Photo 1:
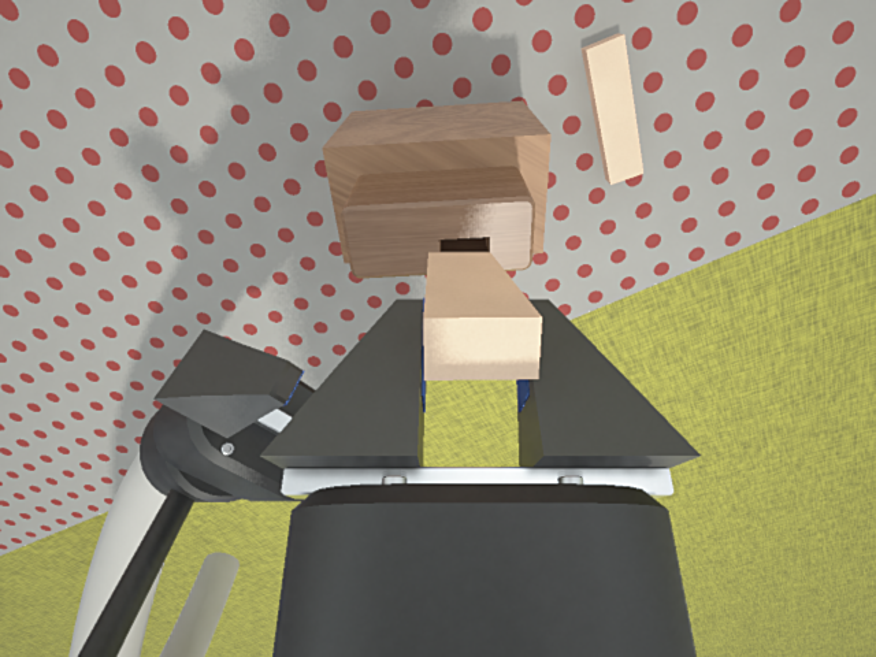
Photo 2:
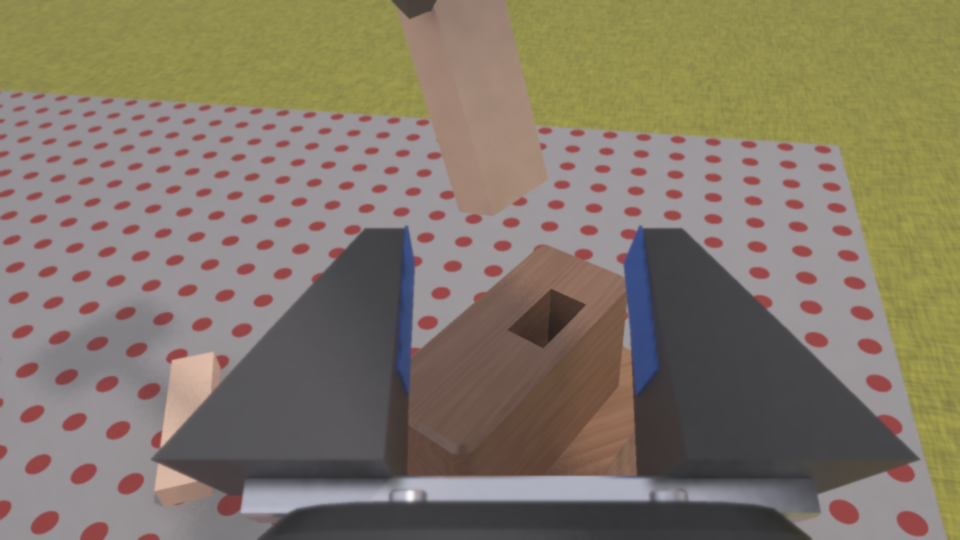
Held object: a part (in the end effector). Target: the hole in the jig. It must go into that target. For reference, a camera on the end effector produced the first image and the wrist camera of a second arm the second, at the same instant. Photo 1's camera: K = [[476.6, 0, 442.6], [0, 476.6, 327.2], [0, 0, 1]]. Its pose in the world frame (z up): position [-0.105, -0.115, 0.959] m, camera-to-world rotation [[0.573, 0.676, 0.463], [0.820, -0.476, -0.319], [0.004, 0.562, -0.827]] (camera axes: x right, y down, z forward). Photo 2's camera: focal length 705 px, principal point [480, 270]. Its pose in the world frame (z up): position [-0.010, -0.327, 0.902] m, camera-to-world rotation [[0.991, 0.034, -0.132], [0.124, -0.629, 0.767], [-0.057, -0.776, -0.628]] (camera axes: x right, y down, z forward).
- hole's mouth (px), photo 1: [464, 251]
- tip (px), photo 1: [459, 269]
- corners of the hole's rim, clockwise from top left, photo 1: [438, 239], [490, 236], [490, 263], [440, 265]
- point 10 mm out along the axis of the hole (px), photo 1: [465, 260]
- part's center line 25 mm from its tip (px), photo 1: [463, 282]
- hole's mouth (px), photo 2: [547, 317]
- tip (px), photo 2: [504, 195]
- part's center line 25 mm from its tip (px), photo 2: [481, 111]
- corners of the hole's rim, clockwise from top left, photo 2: [506, 329], [551, 288], [586, 304], [543, 348]
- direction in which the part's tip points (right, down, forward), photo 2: [0.26, 0.86, 0.43]
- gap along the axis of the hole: 43.3 mm
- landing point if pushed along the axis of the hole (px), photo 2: [508, 307]
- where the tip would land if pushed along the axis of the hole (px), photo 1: [456, 227]

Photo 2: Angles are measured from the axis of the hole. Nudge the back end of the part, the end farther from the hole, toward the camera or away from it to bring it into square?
Toward the camera

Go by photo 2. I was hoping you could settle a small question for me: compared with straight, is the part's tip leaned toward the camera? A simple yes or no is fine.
Yes

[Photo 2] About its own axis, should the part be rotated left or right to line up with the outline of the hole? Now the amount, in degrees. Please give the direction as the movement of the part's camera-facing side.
3° right

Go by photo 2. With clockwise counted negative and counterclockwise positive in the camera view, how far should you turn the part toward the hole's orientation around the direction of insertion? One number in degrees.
+3°

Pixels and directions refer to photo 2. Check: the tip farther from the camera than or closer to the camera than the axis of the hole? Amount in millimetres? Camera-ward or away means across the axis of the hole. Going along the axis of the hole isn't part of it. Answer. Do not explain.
4.7 mm farther

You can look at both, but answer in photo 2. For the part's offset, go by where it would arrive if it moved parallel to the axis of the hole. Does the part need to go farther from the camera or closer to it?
Closer to the camera, by 4.7 mm.

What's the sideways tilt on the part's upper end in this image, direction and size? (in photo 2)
Left, 13°

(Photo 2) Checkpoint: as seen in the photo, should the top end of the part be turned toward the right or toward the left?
right
